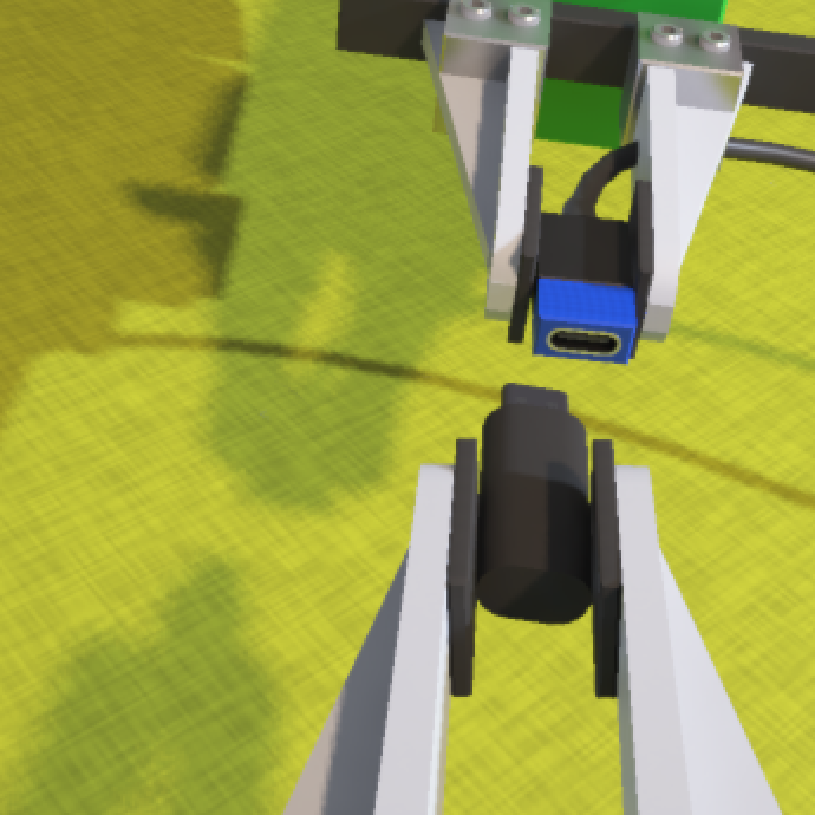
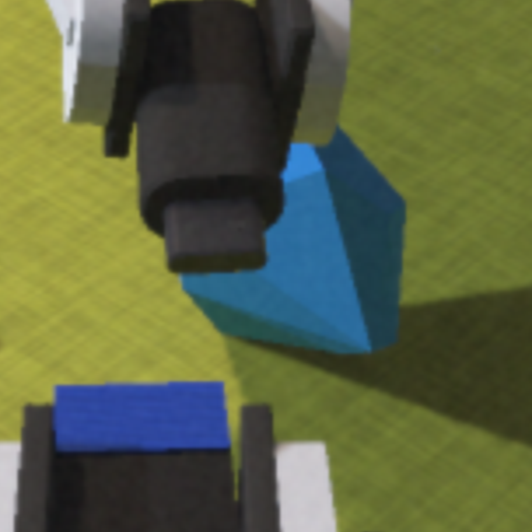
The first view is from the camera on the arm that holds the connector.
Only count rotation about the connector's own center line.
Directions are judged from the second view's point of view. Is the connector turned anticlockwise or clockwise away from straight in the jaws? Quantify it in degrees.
Anticlockwise, 10.8 deg
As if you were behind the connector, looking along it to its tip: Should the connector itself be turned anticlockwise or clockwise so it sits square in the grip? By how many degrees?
Anticlockwise, 10.8 deg
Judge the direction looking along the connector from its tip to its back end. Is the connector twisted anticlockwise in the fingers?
Yes
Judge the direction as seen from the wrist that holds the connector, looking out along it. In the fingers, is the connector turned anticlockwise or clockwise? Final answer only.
Clockwise
